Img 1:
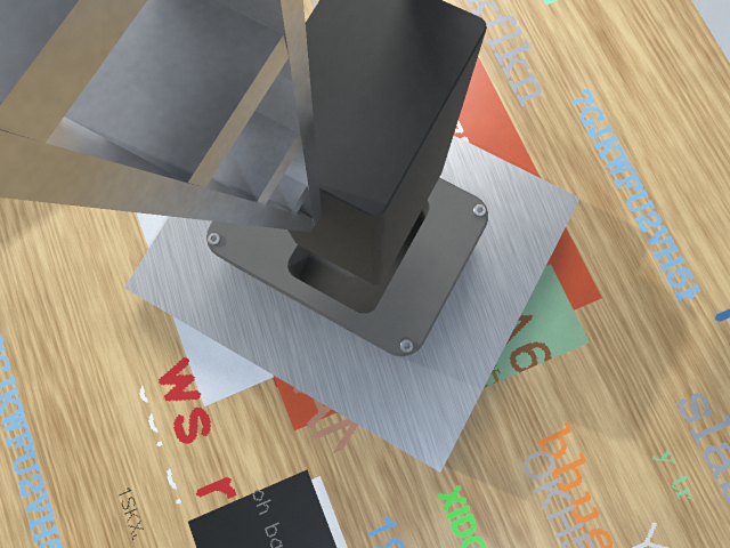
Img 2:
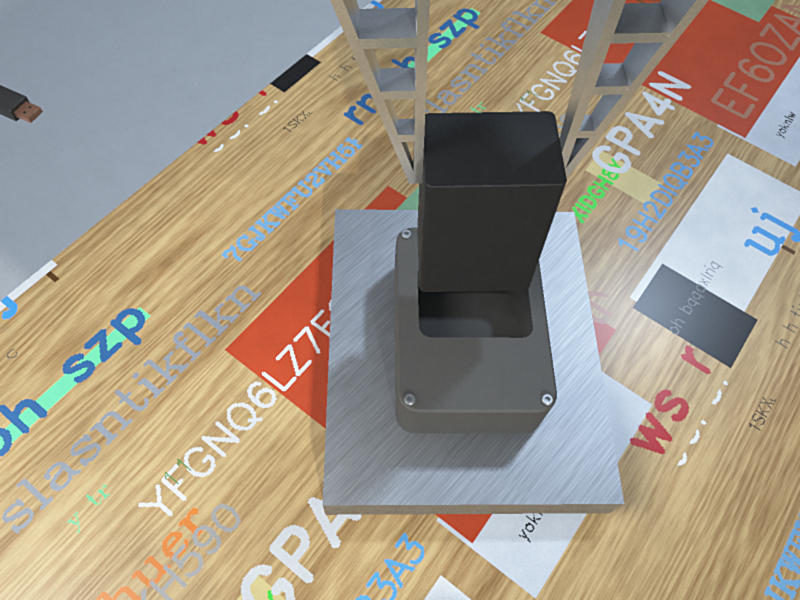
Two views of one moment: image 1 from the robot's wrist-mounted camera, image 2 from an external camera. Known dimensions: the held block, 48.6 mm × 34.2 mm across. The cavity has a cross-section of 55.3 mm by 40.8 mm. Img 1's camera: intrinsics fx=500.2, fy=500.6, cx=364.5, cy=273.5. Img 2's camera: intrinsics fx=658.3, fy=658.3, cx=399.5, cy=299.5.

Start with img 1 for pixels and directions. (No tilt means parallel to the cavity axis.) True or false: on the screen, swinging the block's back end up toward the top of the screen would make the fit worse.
True
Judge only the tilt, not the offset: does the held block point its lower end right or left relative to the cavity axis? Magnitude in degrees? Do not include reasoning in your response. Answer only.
1° left
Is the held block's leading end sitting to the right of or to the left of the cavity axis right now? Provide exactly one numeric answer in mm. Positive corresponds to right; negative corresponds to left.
5.3
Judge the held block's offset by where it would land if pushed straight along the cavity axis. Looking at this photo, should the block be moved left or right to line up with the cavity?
It should be moved left.
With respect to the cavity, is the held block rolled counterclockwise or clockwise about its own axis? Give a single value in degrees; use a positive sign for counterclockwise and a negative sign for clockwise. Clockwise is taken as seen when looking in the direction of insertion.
1
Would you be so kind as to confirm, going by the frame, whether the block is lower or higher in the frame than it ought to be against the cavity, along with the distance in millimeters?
Higher, 3.0 mm
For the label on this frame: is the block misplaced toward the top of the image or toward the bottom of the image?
Top
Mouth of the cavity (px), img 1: [358, 235]
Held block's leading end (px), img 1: [369, 204]
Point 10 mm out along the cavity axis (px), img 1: [357, 229]
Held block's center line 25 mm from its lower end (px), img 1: [367, 175]
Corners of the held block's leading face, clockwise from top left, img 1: [359, 125], [445, 167], [379, 288], [291, 241]
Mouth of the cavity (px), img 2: [474, 300]
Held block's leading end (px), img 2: [472, 258]
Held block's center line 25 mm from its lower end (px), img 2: [478, 226]
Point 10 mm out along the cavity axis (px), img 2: [476, 290]
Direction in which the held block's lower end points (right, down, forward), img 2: [0.00, 0.48, 0.88]
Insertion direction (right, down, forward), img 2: [-0.04, 0.48, 0.88]
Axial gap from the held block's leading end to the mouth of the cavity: 33.2 mm
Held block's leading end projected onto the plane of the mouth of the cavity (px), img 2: [463, 294]
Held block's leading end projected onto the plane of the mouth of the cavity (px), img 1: [371, 228]
